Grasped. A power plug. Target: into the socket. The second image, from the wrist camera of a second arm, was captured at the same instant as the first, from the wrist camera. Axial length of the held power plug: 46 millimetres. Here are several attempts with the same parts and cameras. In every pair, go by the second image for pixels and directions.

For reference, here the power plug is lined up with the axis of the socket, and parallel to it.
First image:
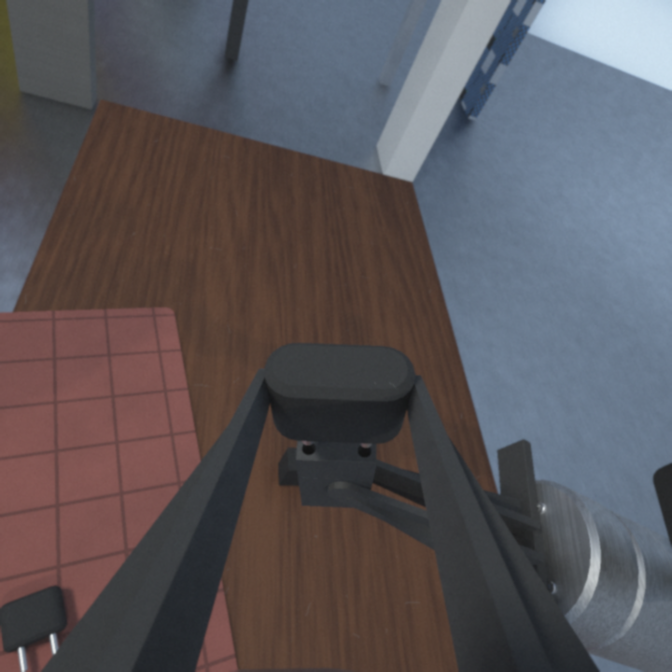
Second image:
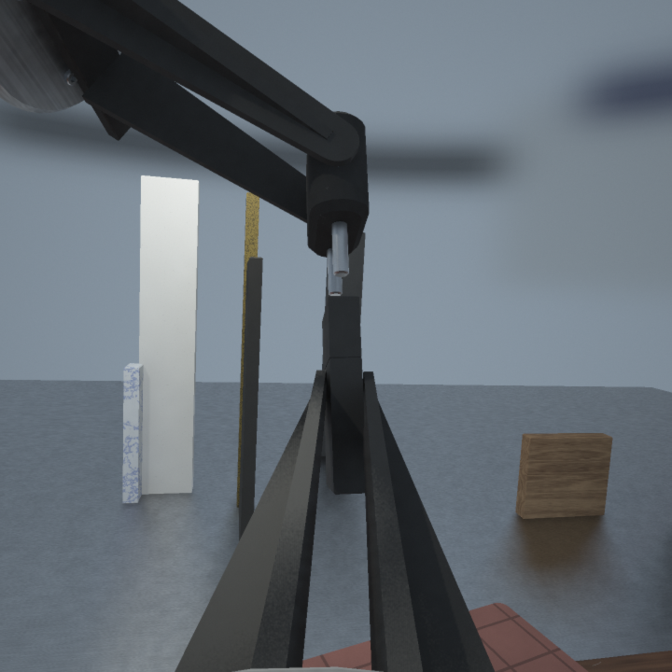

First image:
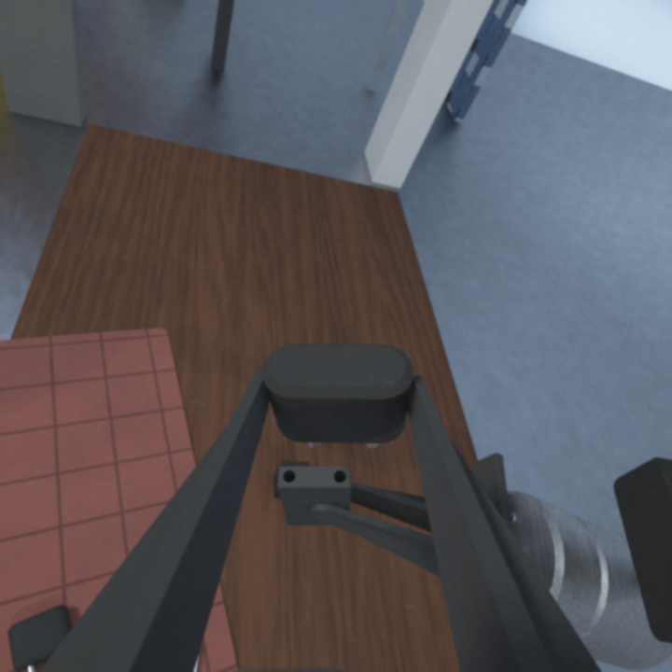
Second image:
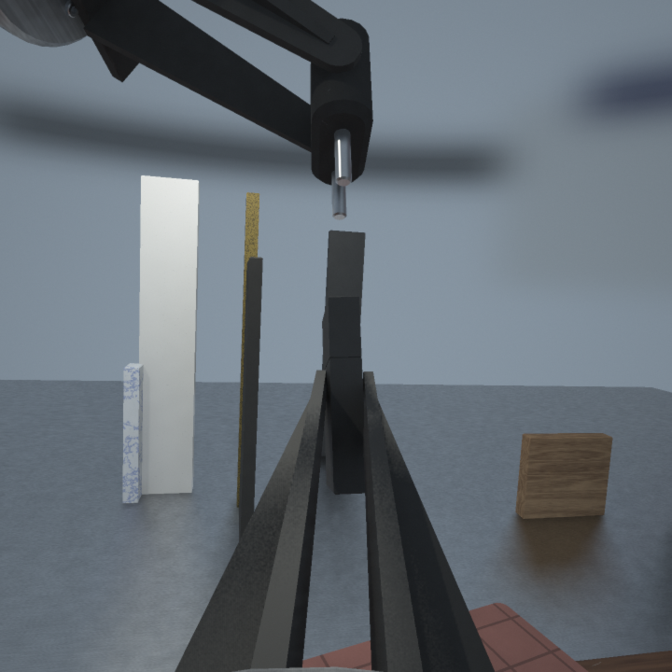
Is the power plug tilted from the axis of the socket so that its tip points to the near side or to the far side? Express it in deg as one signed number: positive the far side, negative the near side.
-2.5

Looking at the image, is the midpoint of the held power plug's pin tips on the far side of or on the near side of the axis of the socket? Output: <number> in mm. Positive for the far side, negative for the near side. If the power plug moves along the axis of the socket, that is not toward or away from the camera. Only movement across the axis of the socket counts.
-10

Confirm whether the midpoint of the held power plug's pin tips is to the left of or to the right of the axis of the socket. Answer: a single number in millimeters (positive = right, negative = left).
2

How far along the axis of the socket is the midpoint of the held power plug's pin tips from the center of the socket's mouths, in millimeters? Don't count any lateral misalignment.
29 mm

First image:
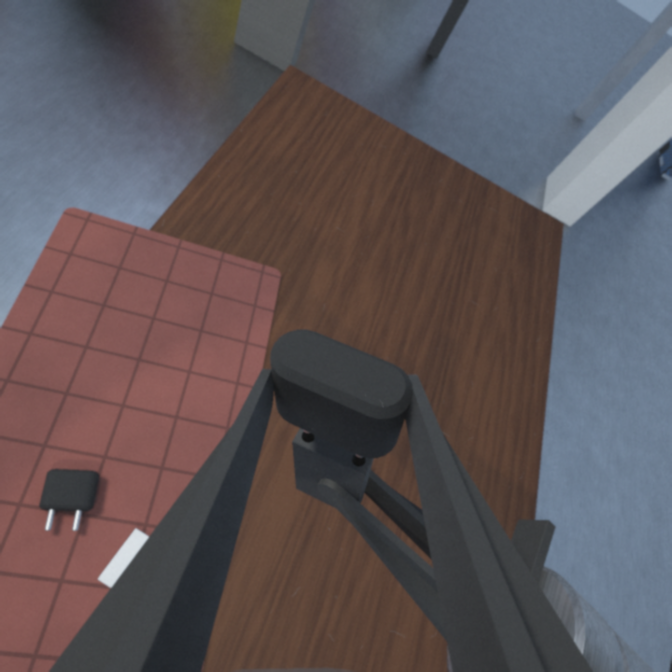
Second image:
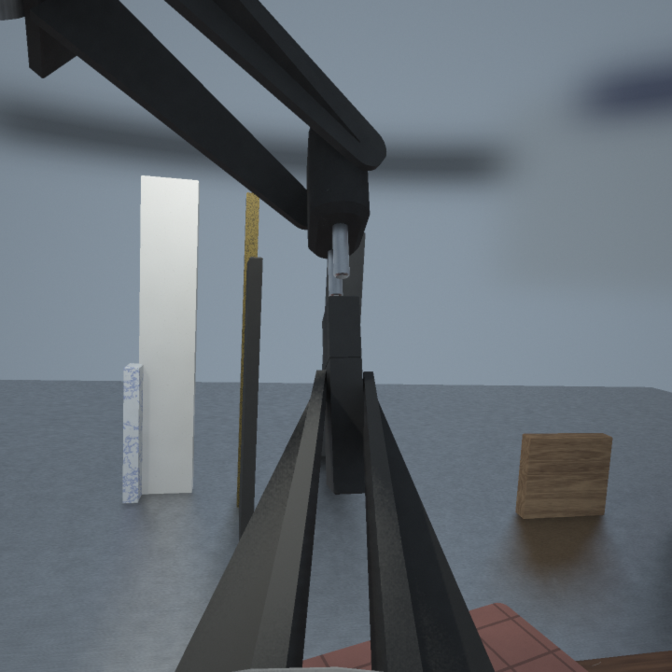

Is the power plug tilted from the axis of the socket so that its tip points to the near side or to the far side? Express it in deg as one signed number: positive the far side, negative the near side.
0.0

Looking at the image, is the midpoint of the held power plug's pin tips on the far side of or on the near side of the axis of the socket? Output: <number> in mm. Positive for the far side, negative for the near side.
0

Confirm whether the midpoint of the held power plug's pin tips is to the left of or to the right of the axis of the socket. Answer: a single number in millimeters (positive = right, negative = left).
0

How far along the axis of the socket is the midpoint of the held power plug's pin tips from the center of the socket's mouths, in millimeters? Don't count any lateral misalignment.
7 mm

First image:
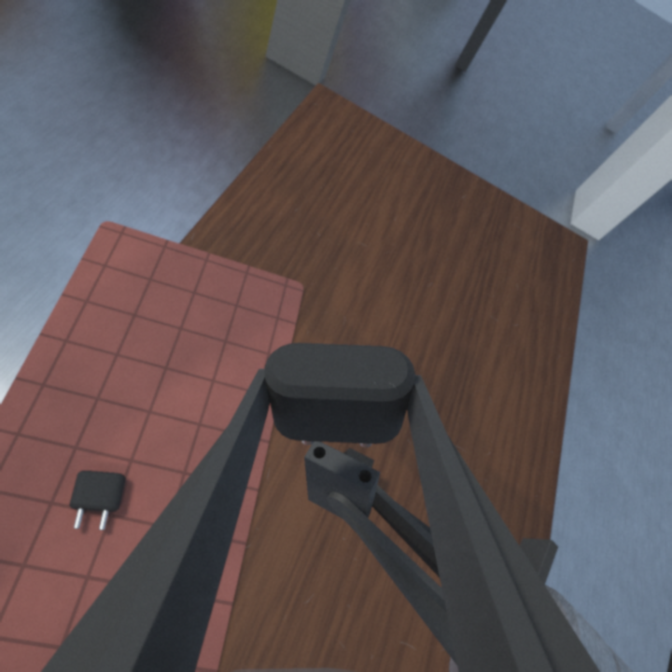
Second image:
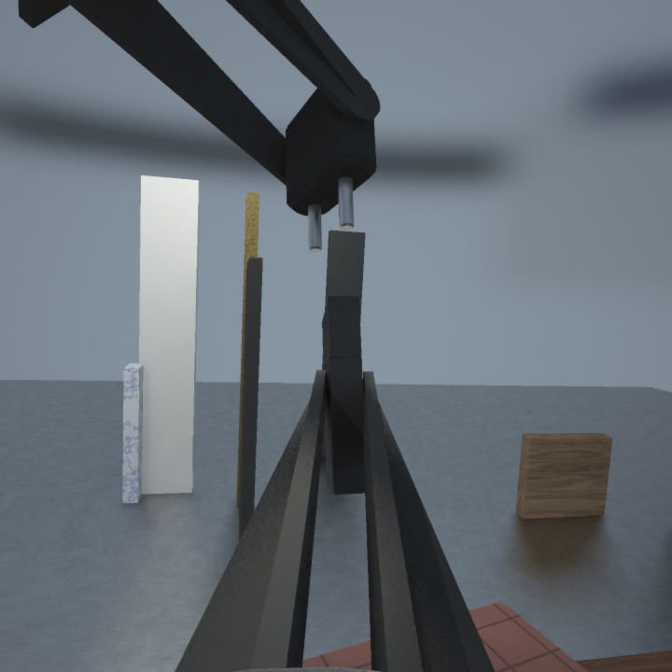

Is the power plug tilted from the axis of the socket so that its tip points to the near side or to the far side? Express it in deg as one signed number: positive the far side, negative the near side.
0.0

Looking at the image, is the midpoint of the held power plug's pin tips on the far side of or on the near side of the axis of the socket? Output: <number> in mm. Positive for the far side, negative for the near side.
1

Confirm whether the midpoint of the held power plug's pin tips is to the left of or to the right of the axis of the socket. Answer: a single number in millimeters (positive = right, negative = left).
-2

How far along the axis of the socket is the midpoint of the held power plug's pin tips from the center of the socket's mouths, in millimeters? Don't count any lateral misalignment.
22 mm

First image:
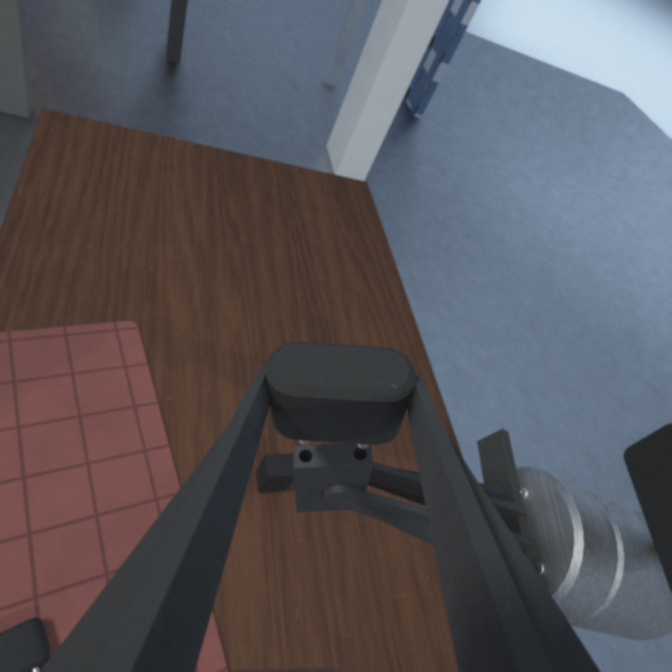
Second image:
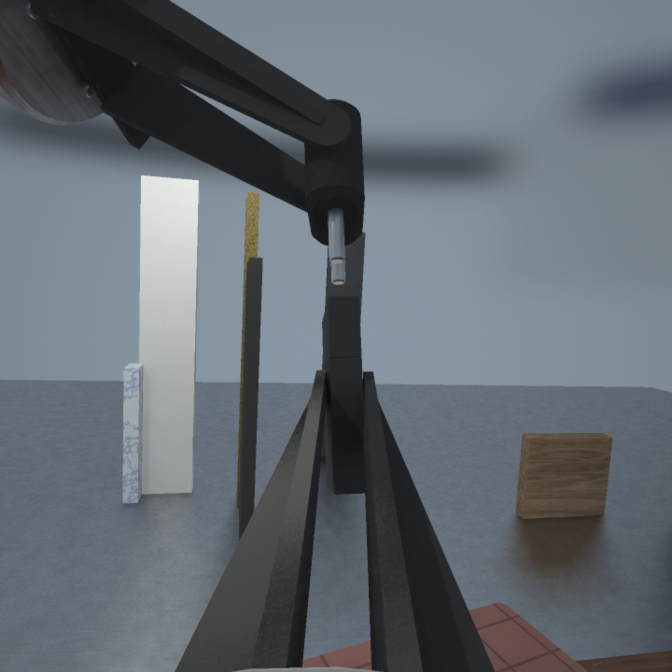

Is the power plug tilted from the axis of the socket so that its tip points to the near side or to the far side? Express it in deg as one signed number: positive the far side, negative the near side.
0.0

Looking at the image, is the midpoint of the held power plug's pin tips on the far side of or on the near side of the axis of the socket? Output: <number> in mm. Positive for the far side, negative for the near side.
0

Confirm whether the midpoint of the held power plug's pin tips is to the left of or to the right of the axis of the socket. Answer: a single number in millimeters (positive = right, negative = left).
0

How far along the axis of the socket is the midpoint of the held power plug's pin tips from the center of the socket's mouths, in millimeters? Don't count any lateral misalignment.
11 mm
